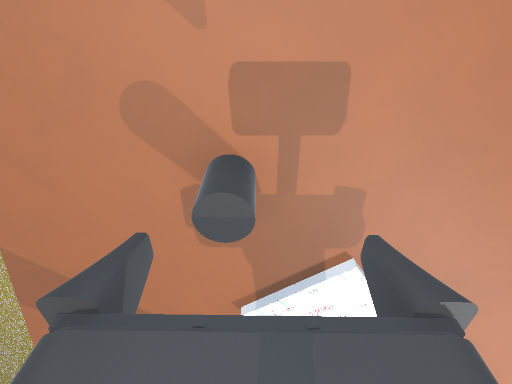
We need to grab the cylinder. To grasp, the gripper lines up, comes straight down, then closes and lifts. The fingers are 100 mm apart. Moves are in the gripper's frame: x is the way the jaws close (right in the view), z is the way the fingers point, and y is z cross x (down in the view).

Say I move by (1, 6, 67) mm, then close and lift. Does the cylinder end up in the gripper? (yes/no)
yes
